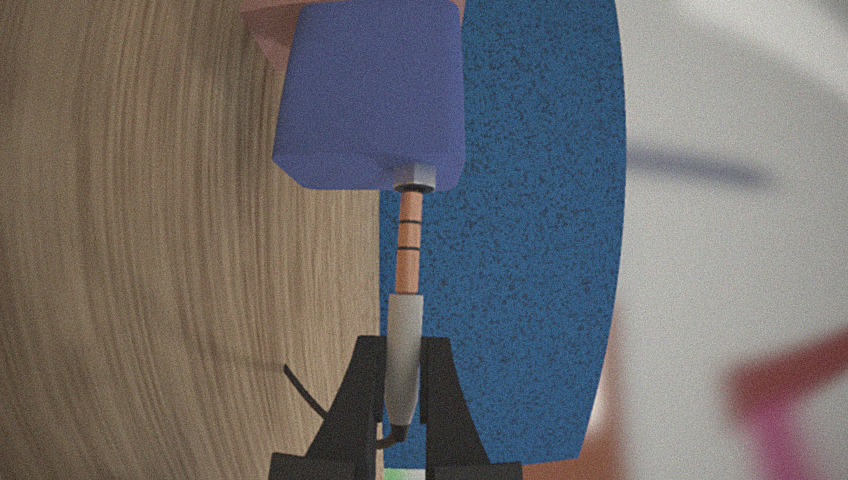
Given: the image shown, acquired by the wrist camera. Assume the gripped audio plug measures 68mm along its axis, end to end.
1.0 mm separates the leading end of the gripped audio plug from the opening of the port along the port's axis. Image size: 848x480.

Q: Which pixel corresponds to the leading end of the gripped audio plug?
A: [411, 191]
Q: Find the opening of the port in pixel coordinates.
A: [414, 189]
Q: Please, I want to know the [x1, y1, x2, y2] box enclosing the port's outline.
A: [403, 186, 425, 192]
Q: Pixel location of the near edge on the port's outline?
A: [414, 186]
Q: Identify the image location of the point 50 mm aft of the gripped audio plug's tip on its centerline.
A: [402, 363]
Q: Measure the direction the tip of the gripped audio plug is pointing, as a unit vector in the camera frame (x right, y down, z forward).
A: [0.05, -0.99, 0.13]
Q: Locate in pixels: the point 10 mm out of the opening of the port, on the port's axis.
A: [413, 222]
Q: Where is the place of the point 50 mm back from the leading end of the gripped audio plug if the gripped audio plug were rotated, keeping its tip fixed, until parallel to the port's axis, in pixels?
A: [408, 364]
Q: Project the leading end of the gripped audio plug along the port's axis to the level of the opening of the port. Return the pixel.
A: [411, 188]
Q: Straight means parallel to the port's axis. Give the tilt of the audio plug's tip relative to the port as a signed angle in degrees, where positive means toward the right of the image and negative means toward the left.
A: +2°
